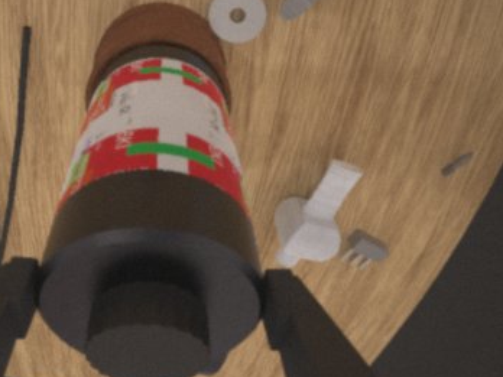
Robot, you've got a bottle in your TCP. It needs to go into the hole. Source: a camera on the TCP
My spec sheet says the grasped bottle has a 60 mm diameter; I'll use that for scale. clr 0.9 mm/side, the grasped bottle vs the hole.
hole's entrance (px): [158, 104]
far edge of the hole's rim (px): [155, 158]
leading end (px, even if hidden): [158, 105]
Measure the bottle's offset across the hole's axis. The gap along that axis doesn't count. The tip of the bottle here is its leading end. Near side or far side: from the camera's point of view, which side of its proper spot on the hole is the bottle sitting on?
Near side
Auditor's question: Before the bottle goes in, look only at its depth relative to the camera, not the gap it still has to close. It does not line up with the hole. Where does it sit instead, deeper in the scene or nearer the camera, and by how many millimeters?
Nearer the camera, 3 mm
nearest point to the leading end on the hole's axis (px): [157, 110]
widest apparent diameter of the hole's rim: 128 px
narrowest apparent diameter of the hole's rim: 113 px
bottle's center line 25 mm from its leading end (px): [157, 132]
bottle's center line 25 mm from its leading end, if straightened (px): [157, 132]
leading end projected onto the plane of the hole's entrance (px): [159, 99]
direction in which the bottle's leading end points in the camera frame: [0.03, -0.58, 0.81]
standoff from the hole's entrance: 6 mm
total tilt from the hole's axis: 0.0°
